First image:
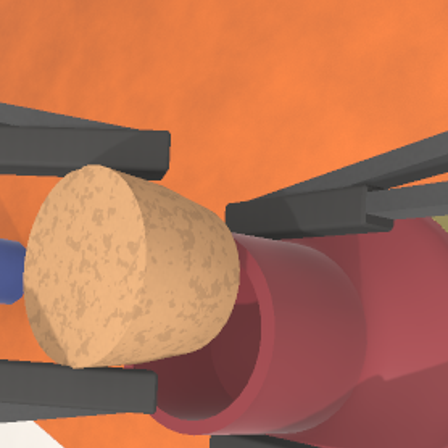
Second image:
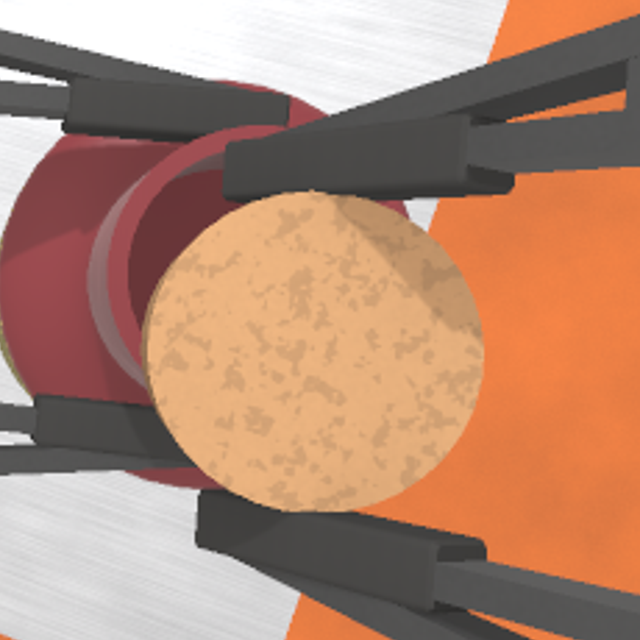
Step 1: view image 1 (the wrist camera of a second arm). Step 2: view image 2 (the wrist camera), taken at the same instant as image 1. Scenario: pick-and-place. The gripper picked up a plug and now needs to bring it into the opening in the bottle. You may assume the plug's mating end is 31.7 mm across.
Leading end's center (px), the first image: [179, 279]
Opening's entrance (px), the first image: [187, 330]
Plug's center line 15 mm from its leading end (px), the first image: [114, 271]
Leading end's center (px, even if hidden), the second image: [258, 347]
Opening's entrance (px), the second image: [259, 274]
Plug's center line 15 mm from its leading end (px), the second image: [291, 350]
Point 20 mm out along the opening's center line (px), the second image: [305, 266]
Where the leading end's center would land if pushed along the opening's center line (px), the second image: [253, 347]
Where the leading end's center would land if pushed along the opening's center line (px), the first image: [190, 280]
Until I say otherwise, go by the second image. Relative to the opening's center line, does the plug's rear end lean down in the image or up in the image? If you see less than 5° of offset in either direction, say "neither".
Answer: neither
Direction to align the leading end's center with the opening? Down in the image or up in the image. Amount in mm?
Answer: 9 mm up
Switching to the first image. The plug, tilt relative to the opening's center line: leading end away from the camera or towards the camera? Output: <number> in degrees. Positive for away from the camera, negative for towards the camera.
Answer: 0.0
